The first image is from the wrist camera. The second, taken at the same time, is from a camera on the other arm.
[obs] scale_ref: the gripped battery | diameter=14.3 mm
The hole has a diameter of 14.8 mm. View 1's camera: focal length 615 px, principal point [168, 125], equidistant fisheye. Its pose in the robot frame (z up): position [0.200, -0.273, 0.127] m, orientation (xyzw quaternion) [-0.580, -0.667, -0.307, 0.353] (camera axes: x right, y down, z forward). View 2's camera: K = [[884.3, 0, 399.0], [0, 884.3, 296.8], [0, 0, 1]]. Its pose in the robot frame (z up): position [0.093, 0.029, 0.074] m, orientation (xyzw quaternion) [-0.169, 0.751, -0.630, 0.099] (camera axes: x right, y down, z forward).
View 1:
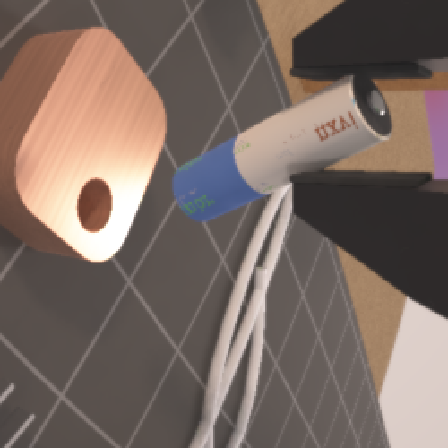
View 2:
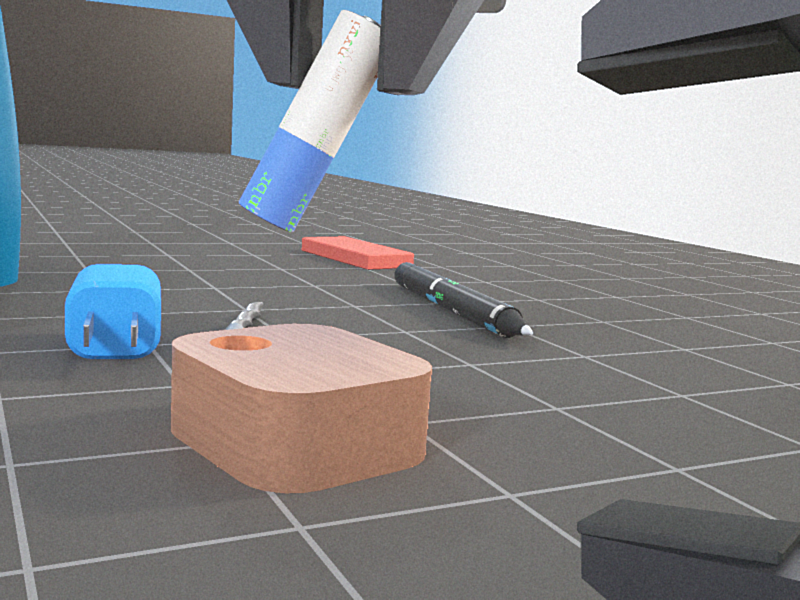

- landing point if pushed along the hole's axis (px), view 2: [260, 345]
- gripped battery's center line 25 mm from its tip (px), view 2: [317, 123]
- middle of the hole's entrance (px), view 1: [95, 205]

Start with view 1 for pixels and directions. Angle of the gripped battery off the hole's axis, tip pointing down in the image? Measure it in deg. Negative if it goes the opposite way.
21

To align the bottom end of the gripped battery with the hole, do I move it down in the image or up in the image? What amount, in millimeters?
5 mm down

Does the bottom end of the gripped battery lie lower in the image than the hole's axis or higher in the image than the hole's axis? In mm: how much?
5 mm higher
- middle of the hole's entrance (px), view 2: [240, 342]
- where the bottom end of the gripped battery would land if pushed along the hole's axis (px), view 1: [95, 185]
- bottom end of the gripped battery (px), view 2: [265, 218]
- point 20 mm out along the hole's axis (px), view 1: [157, 212]
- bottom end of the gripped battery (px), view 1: [194, 193]
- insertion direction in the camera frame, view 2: [-0.06, 0.98, 0.19]
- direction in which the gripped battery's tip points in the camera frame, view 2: [-0.49, 0.87, 0.09]

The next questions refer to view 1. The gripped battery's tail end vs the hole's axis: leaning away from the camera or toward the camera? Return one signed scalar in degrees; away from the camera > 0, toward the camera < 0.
-15

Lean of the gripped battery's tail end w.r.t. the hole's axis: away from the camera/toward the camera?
toward
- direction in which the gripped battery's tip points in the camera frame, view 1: [-0.64, 0.40, 0.66]
